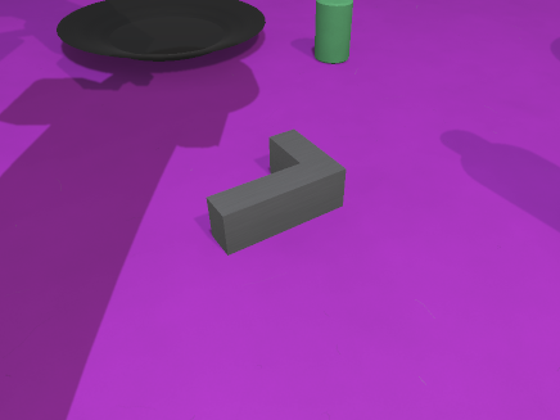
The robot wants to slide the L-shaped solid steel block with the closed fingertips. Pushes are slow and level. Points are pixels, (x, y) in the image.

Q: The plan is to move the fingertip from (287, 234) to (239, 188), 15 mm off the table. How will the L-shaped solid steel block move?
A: It slides, and turns clockwise by about 45° (seen from above).
